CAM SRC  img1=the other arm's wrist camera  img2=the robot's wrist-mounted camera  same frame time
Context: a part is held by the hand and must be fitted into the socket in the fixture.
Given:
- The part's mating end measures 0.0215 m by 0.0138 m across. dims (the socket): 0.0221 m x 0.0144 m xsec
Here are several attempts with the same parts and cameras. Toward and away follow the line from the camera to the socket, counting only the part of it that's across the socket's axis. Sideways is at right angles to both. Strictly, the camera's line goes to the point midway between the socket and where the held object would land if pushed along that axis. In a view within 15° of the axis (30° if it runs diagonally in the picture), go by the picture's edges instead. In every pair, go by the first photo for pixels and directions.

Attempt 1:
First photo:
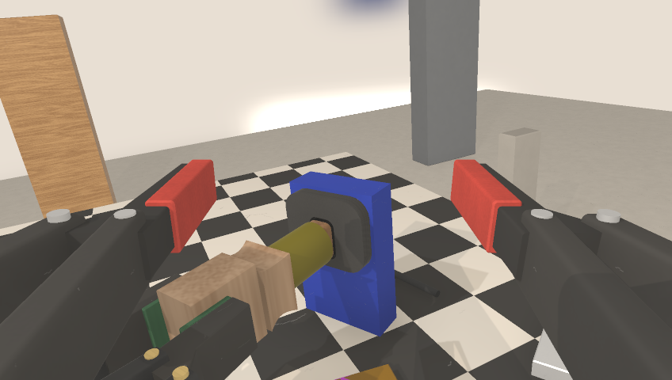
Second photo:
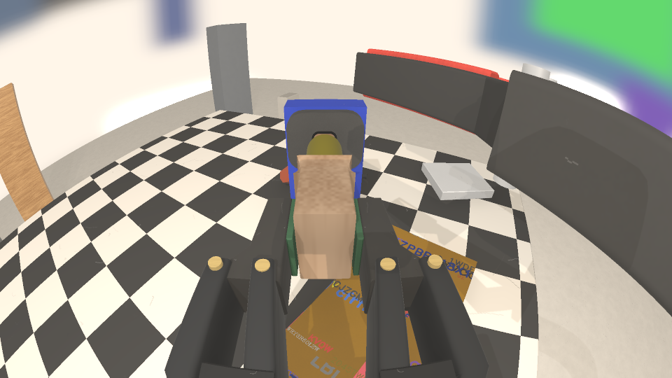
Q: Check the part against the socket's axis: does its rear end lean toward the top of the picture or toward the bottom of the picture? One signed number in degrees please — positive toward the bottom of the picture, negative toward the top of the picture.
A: 0
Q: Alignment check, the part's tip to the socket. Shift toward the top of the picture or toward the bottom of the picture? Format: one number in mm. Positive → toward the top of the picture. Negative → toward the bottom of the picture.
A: 0.0

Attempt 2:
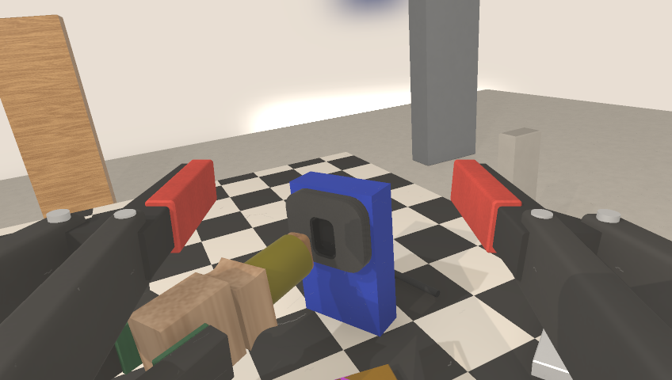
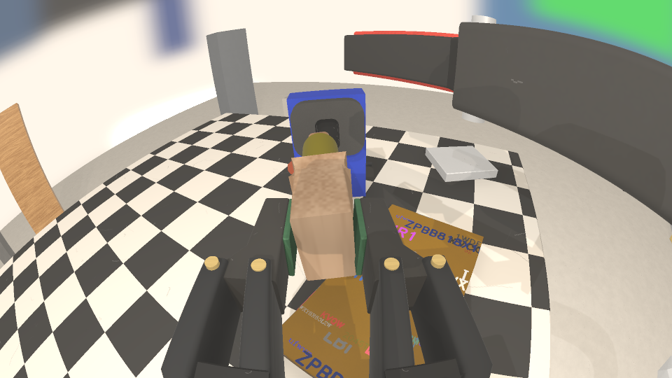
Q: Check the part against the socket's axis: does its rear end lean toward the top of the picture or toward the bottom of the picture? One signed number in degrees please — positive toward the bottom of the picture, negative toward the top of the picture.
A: 2
